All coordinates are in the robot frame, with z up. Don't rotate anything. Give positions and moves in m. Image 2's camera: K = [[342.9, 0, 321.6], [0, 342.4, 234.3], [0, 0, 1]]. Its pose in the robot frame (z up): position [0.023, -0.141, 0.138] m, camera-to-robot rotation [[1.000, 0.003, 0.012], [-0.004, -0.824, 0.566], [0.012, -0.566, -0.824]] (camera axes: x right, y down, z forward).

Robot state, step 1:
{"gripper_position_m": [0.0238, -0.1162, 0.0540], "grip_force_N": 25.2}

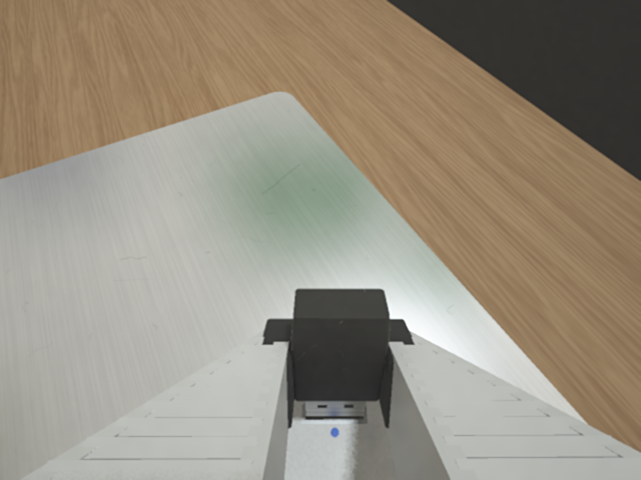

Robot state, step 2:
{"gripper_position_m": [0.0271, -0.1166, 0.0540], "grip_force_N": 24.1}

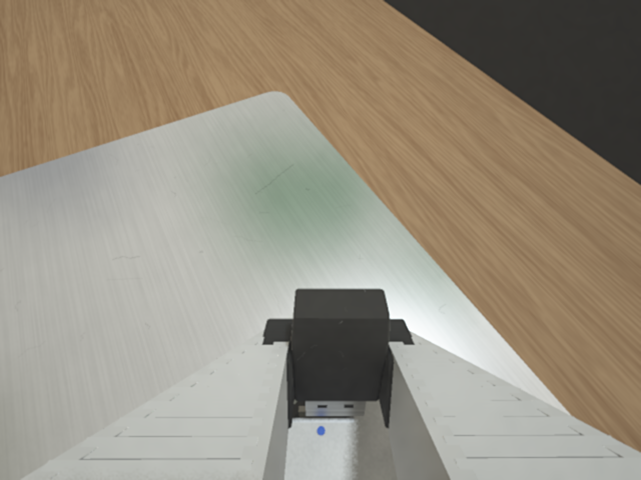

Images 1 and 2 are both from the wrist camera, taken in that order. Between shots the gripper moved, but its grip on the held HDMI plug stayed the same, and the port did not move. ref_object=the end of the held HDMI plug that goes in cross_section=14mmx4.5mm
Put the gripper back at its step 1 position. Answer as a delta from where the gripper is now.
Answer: [-0.0033, 0.0004, 0.0000]
